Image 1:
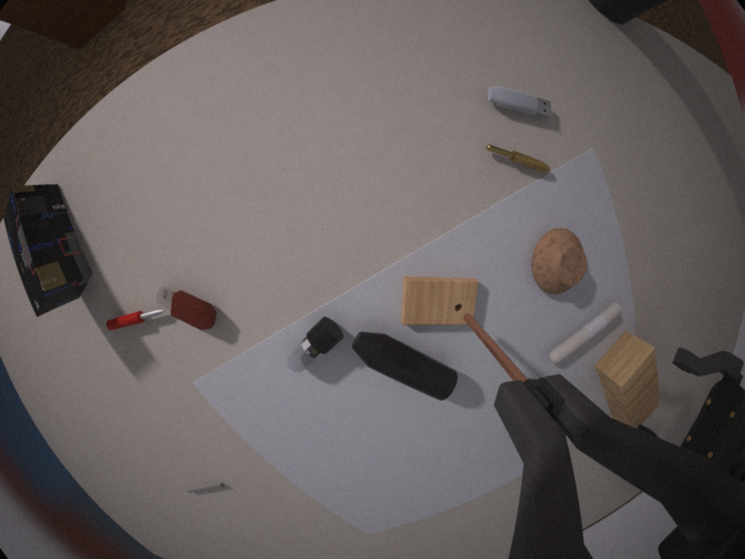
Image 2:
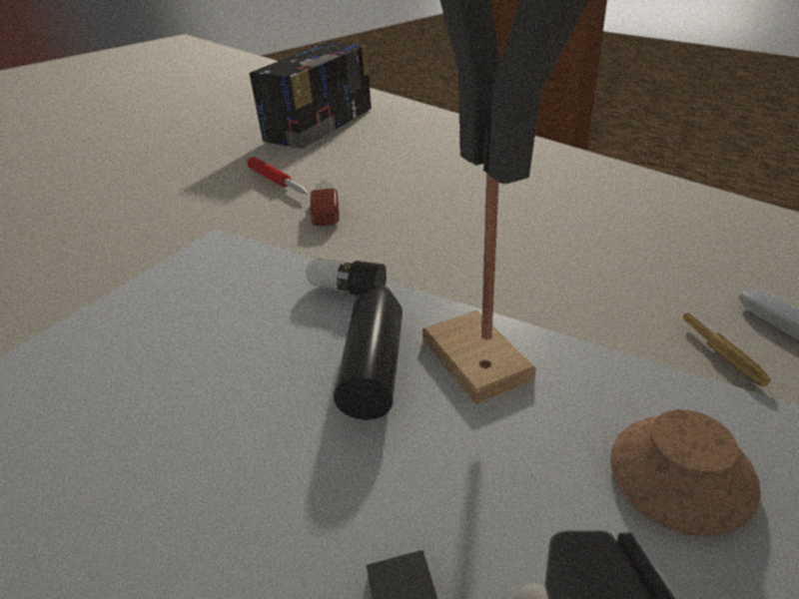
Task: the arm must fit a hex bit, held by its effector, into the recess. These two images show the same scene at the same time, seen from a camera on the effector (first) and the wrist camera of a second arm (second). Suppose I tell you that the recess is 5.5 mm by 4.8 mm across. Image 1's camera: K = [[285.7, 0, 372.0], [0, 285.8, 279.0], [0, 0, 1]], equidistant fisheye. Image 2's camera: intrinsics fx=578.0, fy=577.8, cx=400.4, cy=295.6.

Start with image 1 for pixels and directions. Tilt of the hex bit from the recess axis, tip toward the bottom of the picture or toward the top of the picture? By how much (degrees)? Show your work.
Tip at [466, 316]
50 mm back along its center line: [504, 360]
If it were straight, that would be at [503, 359]
The difference has a component of 0.4 px toward the bottom of the picture
At about 2.11 px/mm, that's 0.4 / 2.11 = 0.2 mm
Its rear end leans asin(0.2 / 50) = 0° that way
=> 0 degrees
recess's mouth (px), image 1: [458, 308]
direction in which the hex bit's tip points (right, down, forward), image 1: [-0.02, -0.25, 0.97]
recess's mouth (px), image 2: [485, 364]
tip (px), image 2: [486, 336]
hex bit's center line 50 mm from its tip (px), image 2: [490, 227]
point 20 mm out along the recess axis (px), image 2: [486, 326]
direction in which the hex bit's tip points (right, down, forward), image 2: [0.06, 0.81, 0.58]
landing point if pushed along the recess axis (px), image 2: [485, 364]
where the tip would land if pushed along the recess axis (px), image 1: [459, 308]
